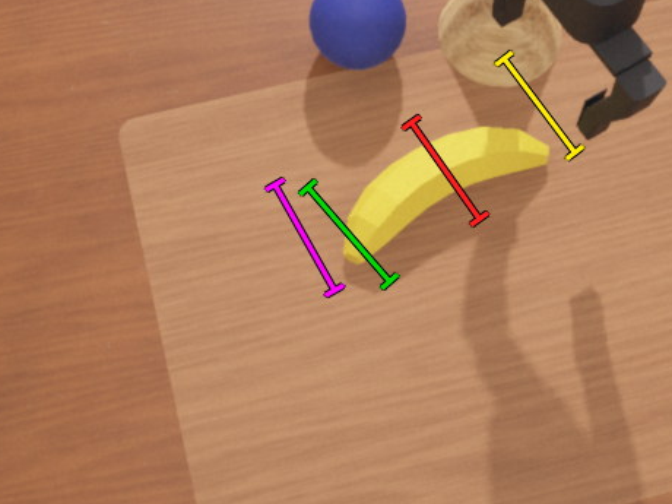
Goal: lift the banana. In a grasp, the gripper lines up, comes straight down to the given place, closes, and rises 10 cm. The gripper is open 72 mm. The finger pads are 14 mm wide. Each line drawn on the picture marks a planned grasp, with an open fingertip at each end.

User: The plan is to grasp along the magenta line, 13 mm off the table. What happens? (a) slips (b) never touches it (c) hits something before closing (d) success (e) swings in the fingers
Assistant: b
